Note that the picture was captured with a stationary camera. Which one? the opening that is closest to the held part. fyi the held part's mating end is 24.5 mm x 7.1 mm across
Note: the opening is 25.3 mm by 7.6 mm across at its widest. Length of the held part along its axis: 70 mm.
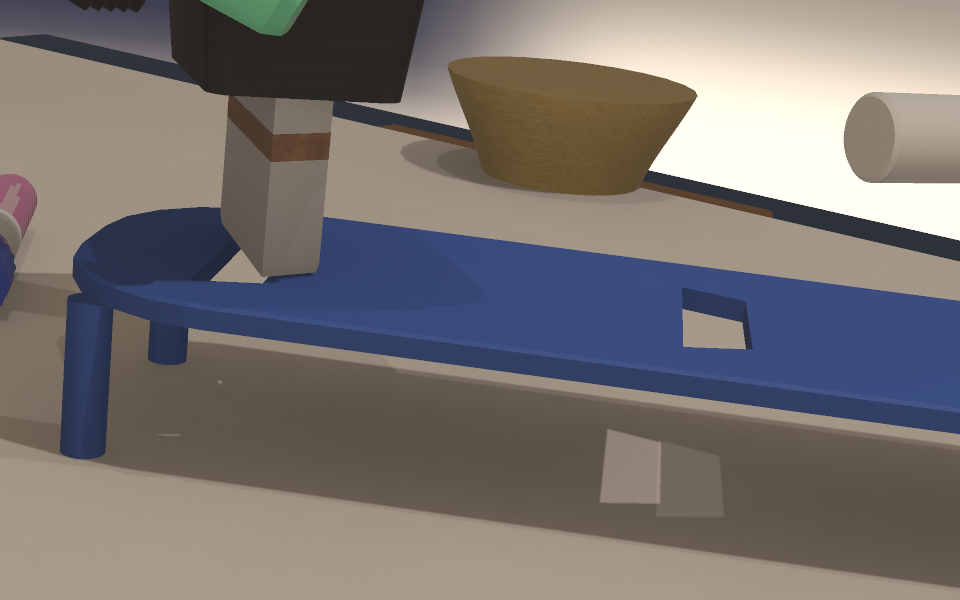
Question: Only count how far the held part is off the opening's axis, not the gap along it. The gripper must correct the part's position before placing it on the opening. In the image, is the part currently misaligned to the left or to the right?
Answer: To the right
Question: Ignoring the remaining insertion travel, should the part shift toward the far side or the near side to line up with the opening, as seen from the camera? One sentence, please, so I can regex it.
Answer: It should shift toward the near side.
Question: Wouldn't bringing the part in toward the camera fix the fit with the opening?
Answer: Yes
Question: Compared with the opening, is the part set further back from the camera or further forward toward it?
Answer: Further back
